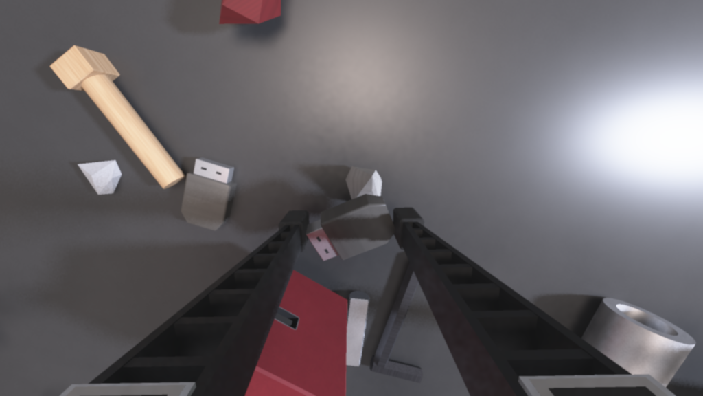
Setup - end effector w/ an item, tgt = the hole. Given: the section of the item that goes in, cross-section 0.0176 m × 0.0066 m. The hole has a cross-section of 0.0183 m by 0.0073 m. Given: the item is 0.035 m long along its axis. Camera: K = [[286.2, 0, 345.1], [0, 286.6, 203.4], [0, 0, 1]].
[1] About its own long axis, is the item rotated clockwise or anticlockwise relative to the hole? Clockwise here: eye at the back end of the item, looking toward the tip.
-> anticlockwise
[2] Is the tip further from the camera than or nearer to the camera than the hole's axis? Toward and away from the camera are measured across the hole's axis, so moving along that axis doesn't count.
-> further
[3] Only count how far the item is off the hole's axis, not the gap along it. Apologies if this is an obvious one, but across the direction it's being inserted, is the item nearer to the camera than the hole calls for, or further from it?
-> further
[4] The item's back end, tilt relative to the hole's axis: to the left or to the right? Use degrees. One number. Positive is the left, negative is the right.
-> -35
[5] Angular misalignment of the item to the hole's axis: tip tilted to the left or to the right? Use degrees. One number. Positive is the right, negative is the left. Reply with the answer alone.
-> -35
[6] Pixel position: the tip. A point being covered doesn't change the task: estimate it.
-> (314, 243)
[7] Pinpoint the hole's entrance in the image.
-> (277, 313)
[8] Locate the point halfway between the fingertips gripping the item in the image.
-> (351, 222)
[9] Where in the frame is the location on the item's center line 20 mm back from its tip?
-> (356, 227)
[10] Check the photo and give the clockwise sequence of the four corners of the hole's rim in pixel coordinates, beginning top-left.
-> (260, 297), (298, 317), (295, 329), (254, 307)
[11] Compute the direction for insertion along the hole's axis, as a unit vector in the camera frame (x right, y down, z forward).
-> [-0.53, 0.82, 0.23]
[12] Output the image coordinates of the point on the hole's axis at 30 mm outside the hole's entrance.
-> (315, 255)
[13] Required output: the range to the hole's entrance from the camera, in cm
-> 12.7 cm
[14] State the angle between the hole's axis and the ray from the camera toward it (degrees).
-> 53
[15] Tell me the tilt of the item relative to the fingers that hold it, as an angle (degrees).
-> 88
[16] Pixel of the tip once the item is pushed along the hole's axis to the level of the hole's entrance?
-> (286, 287)
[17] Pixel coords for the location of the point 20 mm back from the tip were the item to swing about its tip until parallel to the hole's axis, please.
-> (338, 206)
